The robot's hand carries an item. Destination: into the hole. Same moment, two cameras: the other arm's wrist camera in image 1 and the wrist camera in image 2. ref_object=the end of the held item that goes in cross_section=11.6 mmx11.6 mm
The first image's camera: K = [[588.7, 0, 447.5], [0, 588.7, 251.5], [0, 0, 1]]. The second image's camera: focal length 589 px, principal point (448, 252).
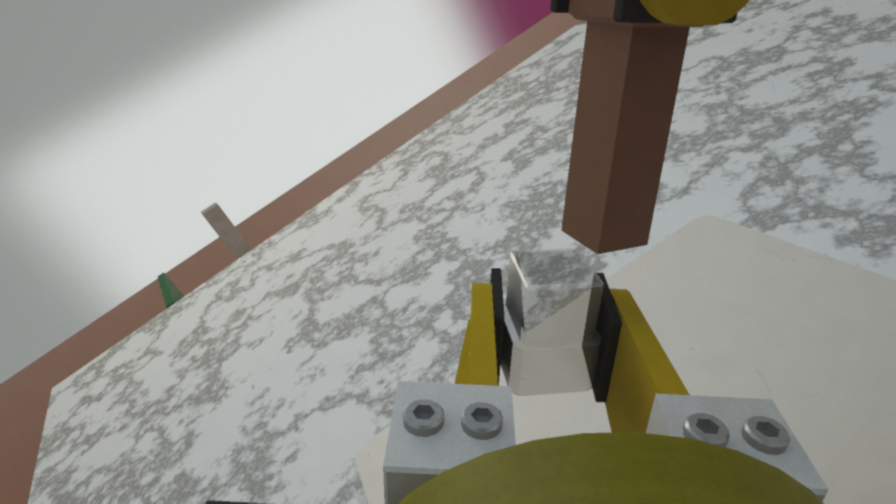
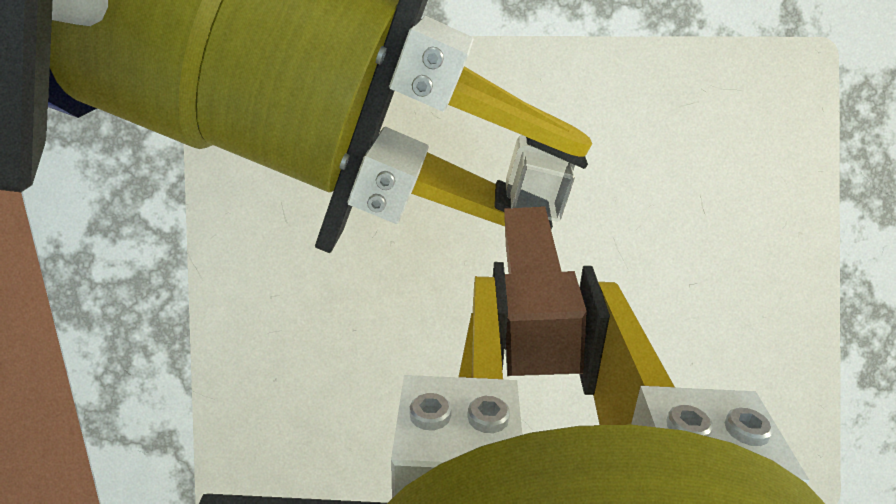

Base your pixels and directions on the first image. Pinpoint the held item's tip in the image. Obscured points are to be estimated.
(603, 237)
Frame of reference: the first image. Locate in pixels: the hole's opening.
(555, 266)
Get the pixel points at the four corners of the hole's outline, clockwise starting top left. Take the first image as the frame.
(516, 252), (575, 249), (597, 281), (532, 285)
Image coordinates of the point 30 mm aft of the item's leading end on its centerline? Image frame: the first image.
(628, 77)
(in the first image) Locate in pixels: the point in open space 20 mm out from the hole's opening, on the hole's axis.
(567, 173)
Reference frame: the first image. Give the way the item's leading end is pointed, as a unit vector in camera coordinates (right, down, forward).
[-0.03, 0.90, 0.43]
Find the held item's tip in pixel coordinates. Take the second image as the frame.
(524, 225)
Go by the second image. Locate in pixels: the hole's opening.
(542, 194)
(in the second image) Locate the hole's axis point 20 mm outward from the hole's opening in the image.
(546, 222)
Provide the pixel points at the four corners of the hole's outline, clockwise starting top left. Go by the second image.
(526, 168), (570, 178), (557, 218), (515, 208)
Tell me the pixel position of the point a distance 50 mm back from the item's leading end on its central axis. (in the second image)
(542, 329)
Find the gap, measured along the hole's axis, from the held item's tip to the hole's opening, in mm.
8.0 mm
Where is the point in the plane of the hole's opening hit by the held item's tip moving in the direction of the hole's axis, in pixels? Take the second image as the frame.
(524, 214)
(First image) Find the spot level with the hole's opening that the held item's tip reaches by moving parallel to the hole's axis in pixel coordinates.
(597, 273)
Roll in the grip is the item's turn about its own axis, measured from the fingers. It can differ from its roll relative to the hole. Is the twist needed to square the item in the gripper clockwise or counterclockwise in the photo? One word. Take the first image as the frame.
clockwise
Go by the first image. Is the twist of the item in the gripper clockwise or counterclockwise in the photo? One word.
counterclockwise
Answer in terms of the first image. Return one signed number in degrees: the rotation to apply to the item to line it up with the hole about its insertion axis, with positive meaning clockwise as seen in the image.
16
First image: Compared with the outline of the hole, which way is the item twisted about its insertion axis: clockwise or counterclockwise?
It's twisted counterclockwise.
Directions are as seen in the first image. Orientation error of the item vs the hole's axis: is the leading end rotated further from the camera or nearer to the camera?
nearer
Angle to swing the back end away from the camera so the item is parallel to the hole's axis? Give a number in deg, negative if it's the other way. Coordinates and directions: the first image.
-3
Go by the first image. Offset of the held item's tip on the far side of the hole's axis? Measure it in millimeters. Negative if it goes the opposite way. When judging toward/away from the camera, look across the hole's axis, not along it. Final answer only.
-0.2
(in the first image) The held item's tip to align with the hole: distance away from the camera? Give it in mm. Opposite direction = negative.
0.2
